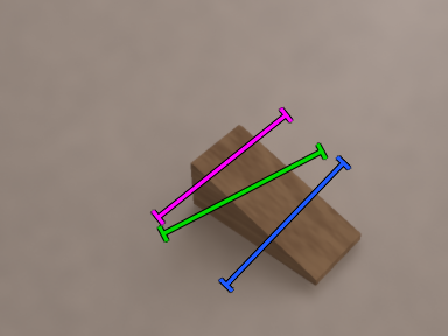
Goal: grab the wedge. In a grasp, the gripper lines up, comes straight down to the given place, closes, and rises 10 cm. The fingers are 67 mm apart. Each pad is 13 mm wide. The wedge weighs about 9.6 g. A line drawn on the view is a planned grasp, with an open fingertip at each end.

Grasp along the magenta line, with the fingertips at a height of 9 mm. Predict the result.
It's held firmly, and lifts cleanly.
